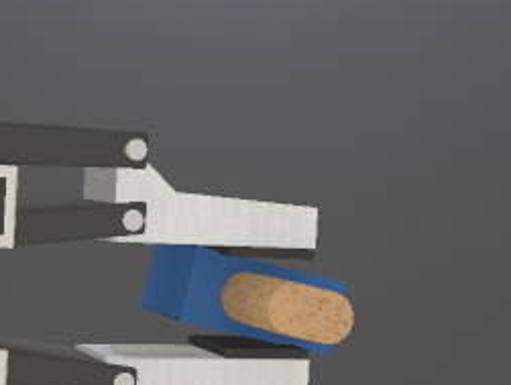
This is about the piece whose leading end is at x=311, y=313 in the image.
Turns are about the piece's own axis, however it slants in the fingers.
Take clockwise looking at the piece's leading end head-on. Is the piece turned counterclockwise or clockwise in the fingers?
clockwise
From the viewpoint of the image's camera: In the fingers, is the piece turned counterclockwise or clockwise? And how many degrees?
clockwise, 11 degrees
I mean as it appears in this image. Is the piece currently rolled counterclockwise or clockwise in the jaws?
clockwise
